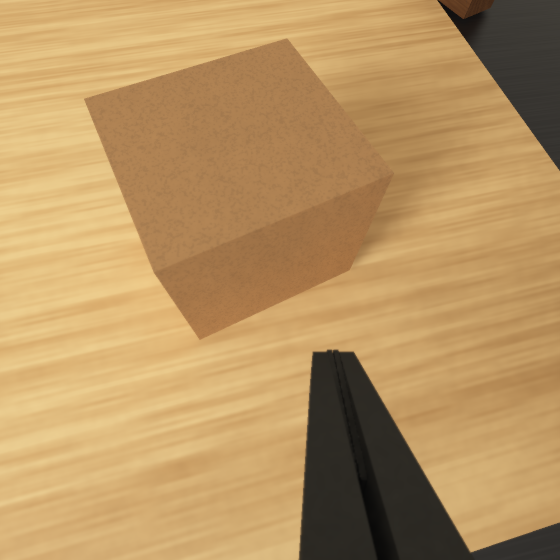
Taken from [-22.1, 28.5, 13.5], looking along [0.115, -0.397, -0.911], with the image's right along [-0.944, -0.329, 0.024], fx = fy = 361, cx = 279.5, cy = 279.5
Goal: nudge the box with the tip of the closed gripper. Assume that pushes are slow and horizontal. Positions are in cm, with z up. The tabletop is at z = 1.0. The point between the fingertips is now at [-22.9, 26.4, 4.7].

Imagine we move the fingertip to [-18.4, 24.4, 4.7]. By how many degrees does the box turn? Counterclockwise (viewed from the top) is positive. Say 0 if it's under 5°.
-21

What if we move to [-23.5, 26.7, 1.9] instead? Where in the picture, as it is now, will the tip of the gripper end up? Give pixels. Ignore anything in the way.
[334, 398]

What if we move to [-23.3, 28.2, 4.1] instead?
[323, 447]

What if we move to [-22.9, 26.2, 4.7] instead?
[333, 356]

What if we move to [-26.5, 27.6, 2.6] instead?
[435, 464]

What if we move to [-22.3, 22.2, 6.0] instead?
[361, 192]
